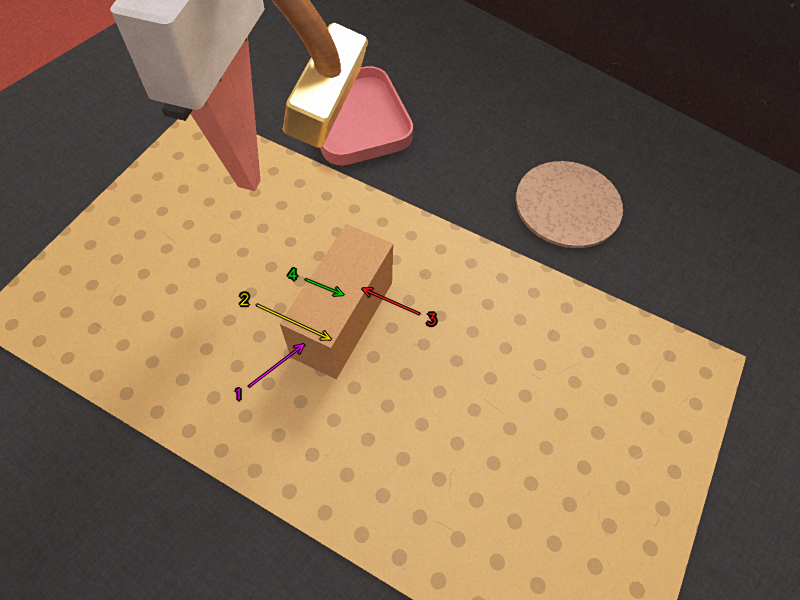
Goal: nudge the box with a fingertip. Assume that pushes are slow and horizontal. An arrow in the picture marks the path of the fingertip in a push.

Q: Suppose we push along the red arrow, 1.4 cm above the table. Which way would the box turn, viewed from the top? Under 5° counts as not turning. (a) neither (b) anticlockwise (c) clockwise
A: b
